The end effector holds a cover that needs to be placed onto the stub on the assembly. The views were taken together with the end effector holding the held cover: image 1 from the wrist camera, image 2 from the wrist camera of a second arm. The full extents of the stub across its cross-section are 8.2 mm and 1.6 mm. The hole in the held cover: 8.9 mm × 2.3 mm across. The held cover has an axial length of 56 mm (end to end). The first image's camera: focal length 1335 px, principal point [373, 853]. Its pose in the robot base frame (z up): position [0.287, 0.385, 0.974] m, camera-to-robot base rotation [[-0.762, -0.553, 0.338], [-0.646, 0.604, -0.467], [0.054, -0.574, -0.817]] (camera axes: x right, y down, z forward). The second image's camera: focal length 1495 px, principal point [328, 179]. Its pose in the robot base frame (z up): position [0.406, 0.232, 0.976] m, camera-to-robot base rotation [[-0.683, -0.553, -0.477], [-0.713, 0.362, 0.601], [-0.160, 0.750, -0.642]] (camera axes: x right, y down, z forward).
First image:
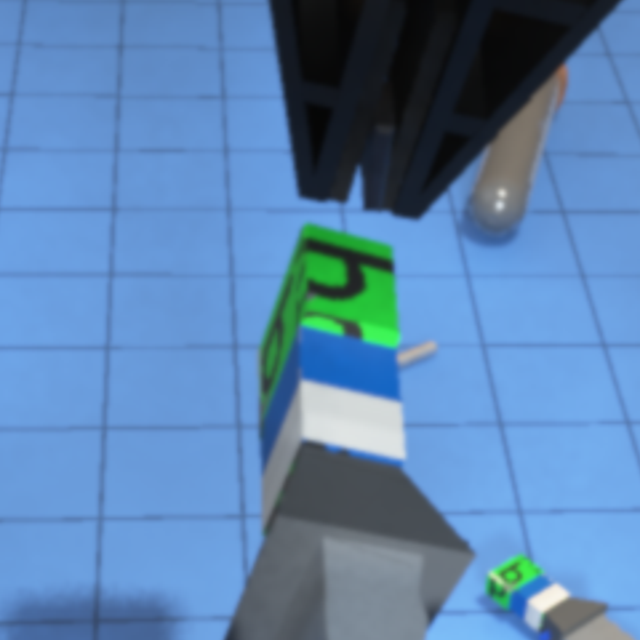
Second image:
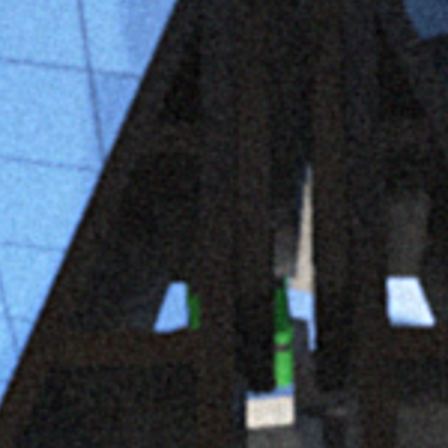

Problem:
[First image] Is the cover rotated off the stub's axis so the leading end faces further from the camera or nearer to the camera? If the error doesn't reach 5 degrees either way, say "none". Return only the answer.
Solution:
none
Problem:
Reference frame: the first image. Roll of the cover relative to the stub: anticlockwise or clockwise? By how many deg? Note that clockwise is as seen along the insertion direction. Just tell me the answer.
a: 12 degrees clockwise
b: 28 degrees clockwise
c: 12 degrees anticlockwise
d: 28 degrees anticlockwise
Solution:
a
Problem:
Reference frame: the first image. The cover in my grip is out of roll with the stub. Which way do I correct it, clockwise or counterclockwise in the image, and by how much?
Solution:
Counterclockwise, by 12°.
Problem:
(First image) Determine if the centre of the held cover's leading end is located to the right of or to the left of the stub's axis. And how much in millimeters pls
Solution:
5.3 mm left
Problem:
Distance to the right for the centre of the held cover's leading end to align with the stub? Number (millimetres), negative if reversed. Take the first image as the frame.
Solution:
5.3
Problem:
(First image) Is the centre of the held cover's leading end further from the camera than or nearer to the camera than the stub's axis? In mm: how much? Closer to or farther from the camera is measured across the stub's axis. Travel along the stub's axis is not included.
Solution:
3.0 mm further
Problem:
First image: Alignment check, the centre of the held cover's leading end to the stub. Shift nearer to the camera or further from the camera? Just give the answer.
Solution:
Nearer
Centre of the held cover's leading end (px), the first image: [322, 300]
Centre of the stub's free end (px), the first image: [378, 173]
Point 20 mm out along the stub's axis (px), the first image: [391, 343]
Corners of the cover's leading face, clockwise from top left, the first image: [303, 218], [395, 243], [339, 373], [256, 353]
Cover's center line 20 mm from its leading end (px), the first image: [330, 485]
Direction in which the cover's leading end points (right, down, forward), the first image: [-0.05, -0.90, 0.44]
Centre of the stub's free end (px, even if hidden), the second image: [290, 225]
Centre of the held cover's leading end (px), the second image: [233, 250]
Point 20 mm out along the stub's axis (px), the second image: [290, 352]
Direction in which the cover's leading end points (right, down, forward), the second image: [0.02, -0.52, -0.85]
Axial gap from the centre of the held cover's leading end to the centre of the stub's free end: 11.3 mm
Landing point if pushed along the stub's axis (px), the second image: [227, 170]
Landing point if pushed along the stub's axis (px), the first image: [318, 208]
